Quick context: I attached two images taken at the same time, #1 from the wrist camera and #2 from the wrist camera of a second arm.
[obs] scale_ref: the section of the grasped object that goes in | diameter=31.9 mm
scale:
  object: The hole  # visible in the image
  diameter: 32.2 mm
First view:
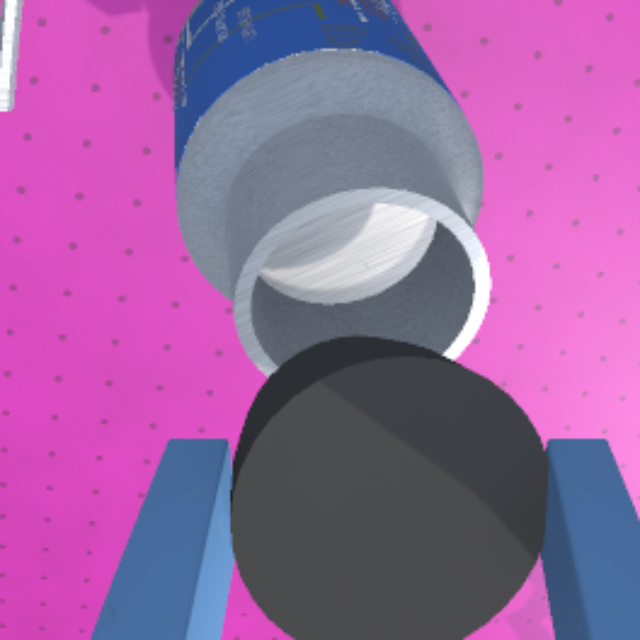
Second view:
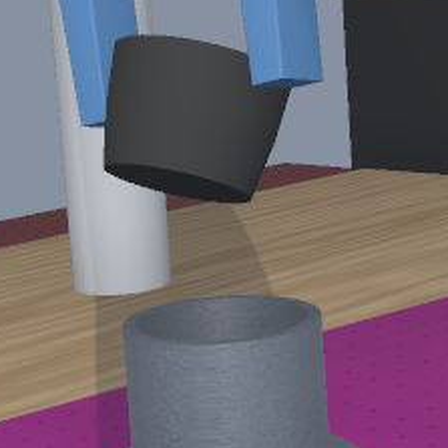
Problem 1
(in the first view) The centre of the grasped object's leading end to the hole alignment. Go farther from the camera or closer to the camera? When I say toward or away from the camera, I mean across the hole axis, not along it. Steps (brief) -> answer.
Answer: The first view: leading end at (354, 446), hole at (364, 303)
The second view: leading end at (177, 184), hole at (221, 318)
Let g be the gap along the axis, d the offset away from the first view's camera, and s the offset to the right in the first view
s ≈ -6.2 mm
In the first view it looks 16.4 mm out along the axis: 0.6 g + 0.8 d + 0.03 s = 16.4
In the second view it looks 25.0 mm out along the axis: 0.97 g - 0.21 d - 0.1 s = 25.0
Solving: g = 25.5 mm, d = 1.6 mm
Answer: Closer
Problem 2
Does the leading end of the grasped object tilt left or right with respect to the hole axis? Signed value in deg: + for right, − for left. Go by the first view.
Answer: -7
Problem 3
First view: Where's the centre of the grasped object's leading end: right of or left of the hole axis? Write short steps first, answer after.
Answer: Leading end at (354, 446), hole at (364, 303)
Gap along the axis ≈ 25.5 mm
Pushed straight in, it lands at (324, 324)
Its miss has a component of 44.2 px left
Scale that way ≈ 7.07 px/mm
Offset = 44.2 / 7.07 = 6.3 mm
Answer: Left
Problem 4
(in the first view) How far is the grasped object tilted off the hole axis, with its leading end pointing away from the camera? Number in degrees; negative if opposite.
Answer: 23
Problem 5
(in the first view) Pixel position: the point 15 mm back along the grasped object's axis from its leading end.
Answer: (380, 490)
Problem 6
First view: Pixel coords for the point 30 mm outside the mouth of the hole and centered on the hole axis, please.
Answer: (408, 448)
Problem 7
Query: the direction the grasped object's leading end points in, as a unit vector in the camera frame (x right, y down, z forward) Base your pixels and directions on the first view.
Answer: [-0.22, -0.31, 0.92]
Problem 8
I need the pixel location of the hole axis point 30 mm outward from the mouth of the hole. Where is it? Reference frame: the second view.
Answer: (210, 157)
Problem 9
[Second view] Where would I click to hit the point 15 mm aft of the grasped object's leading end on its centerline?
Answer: (194, 105)
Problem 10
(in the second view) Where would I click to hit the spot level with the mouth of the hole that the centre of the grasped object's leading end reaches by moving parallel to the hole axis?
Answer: (187, 319)
